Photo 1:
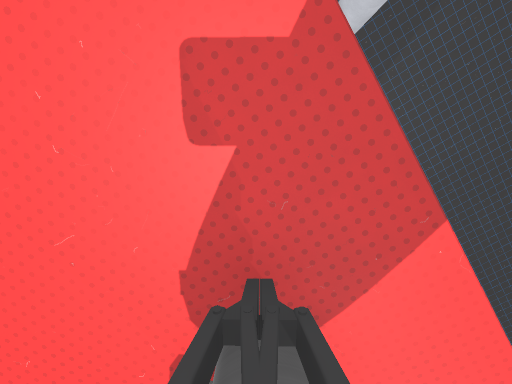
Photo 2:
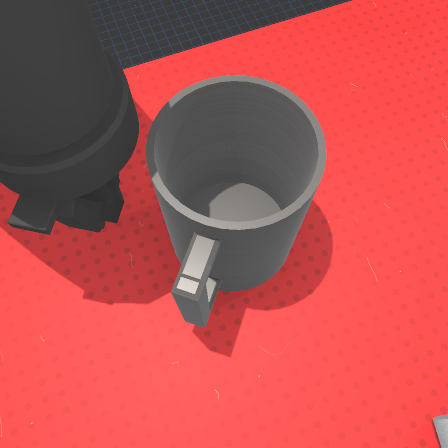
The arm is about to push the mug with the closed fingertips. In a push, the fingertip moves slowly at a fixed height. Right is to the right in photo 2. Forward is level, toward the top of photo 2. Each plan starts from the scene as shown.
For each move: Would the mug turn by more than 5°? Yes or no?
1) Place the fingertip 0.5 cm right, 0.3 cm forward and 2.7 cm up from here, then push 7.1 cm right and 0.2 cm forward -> Yes
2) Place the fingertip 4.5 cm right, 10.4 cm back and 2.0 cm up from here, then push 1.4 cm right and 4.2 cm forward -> No
